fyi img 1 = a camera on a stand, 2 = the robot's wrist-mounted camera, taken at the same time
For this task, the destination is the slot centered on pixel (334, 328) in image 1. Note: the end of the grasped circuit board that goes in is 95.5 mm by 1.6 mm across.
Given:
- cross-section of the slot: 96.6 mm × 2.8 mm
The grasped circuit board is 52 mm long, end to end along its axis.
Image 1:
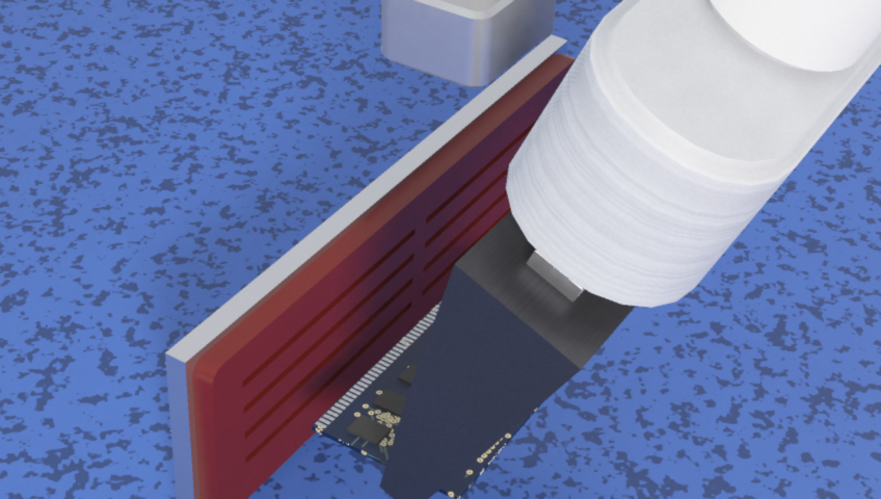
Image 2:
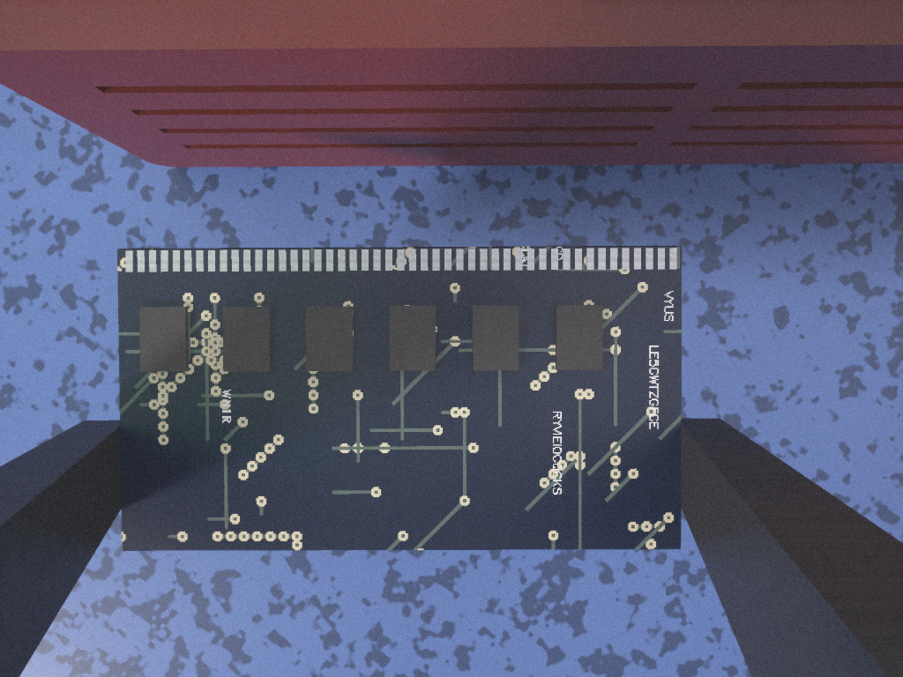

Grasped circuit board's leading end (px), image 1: (398, 342)
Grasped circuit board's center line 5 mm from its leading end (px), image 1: (411, 348)
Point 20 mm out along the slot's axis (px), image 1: (384, 351)
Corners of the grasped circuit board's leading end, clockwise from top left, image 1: (316, 421), (471, 270), (471, 273), (316, 425)
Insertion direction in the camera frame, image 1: [-0.85, -0.35, 0.39]
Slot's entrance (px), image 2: (401, 110)
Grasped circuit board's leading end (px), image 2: (399, 247)
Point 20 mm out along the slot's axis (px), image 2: (402, 222)
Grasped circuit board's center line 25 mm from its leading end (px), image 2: (400, 394)
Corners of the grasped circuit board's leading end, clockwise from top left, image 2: (131, 248), (667, 245), (664, 246), (136, 249)
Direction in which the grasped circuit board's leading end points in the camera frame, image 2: [0.00, -1.00, -0.02]
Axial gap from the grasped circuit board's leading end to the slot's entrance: 25.2 mm
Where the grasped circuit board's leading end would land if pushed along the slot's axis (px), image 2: (398, 98)
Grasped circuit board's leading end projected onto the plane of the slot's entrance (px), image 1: (334, 314)
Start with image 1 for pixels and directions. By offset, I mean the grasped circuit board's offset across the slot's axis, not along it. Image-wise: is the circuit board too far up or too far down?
Too far up
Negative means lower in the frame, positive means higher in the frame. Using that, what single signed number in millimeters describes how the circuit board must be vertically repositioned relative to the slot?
-4.3 mm
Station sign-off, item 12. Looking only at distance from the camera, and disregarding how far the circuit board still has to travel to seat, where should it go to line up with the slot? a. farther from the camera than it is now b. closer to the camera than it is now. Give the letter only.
a
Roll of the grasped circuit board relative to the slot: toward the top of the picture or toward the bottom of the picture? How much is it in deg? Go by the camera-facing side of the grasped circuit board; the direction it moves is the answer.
0°
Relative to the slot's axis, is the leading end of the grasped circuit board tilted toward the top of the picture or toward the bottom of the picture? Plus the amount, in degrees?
0°
